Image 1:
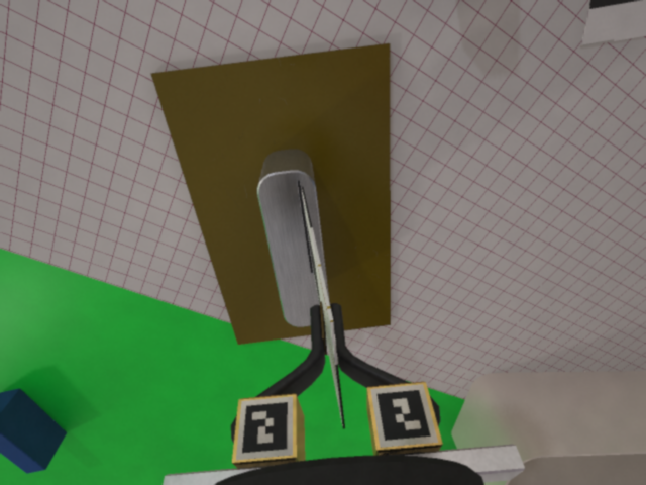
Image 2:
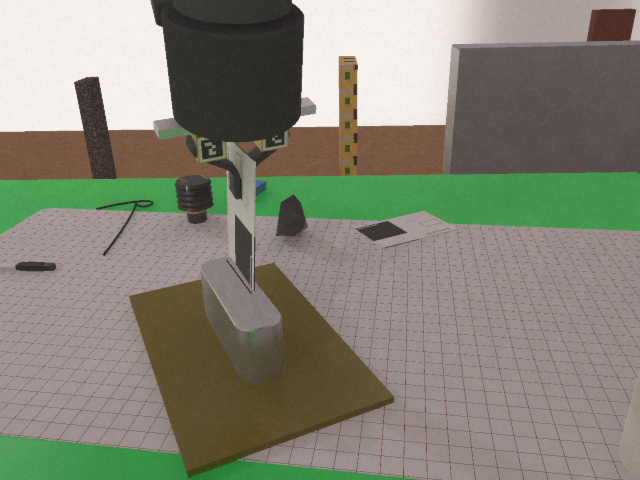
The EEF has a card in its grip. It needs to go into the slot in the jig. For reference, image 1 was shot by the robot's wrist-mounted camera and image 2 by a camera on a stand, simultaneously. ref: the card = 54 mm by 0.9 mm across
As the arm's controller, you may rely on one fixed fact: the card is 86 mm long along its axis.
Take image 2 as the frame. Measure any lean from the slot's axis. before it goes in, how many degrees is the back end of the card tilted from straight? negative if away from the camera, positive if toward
+2°
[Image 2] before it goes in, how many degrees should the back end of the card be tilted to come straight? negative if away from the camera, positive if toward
-2°
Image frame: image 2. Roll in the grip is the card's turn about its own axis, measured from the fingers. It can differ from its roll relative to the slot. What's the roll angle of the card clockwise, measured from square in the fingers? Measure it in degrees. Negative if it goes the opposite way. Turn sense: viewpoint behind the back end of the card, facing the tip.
0
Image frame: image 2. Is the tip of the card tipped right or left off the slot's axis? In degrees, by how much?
Left, 4°
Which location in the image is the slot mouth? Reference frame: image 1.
(305, 230)
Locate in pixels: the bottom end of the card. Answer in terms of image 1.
(309, 234)
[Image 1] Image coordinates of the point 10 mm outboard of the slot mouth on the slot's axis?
(306, 240)
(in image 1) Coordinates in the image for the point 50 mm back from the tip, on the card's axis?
(322, 302)
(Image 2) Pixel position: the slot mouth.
(238, 275)
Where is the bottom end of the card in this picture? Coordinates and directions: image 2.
(240, 271)
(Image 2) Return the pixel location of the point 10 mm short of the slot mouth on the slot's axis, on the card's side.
(237, 262)
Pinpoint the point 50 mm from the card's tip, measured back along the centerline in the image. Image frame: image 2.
(240, 202)
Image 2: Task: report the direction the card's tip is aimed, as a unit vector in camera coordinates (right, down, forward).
[-0.06, 0.89, 0.44]
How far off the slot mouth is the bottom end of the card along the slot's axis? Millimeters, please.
3 mm
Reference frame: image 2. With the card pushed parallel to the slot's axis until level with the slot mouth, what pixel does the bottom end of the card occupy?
(241, 275)
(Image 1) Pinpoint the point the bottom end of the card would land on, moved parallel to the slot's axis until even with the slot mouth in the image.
(308, 231)
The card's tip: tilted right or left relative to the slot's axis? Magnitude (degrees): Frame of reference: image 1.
Left, 4°
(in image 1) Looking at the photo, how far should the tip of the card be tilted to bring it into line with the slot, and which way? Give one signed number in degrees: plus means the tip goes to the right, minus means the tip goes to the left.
4°
